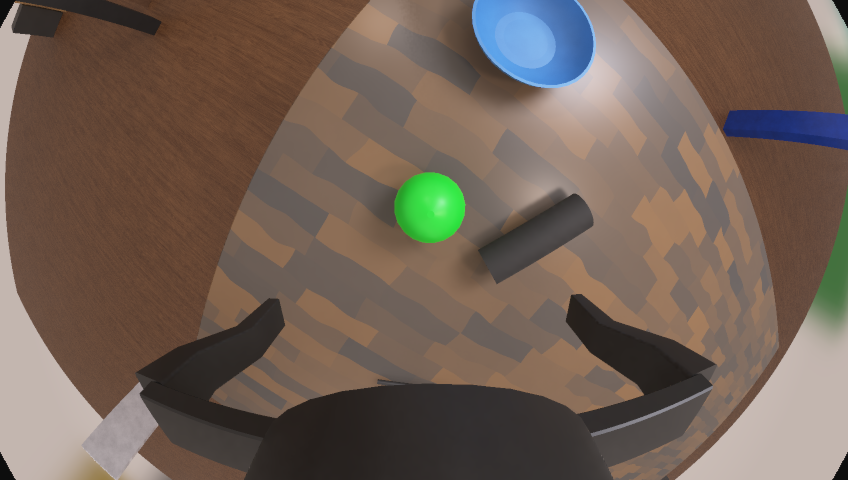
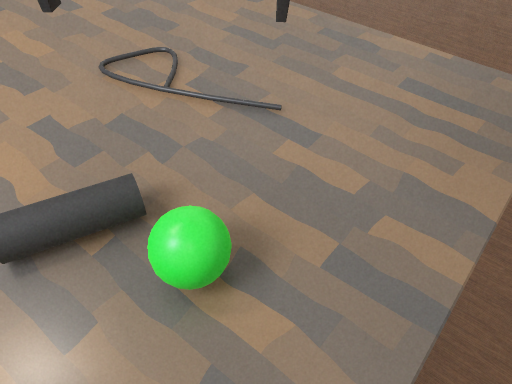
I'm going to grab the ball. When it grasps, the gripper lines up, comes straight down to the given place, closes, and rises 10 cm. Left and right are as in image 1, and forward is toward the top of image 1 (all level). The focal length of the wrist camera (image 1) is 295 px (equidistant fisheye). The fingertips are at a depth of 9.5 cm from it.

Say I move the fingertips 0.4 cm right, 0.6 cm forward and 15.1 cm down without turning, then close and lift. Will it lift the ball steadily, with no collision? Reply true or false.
false

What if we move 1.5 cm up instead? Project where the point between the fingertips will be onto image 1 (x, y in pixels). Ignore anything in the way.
[425, 342]

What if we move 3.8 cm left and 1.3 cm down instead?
[326, 296]

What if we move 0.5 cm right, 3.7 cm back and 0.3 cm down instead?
[438, 388]

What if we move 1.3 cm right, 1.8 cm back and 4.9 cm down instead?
[451, 297]

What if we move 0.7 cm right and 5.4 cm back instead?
[441, 420]

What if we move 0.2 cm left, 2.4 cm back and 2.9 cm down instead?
[421, 328]

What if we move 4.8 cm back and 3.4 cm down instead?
[424, 361]

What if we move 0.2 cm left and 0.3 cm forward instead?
[418, 309]
